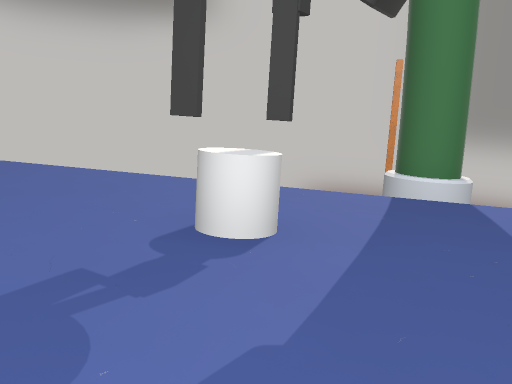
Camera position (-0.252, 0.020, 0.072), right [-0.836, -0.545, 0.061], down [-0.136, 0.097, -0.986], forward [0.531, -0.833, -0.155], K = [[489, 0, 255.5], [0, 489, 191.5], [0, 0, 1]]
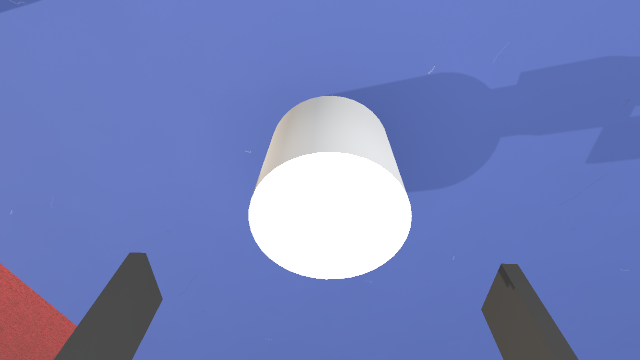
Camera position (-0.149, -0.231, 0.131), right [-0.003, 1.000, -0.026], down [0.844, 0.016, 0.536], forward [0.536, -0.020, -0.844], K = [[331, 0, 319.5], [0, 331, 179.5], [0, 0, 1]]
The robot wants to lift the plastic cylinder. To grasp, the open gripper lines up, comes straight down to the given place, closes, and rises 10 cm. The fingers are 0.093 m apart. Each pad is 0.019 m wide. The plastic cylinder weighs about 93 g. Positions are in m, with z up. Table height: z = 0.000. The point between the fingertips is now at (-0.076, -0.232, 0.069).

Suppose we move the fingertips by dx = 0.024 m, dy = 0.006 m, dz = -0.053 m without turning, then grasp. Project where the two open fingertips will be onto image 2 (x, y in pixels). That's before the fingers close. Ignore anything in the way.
(234, 221) and (440, 227)

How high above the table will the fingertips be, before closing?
0.016 m

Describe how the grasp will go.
A finger catches its edge, and pushes it aside.
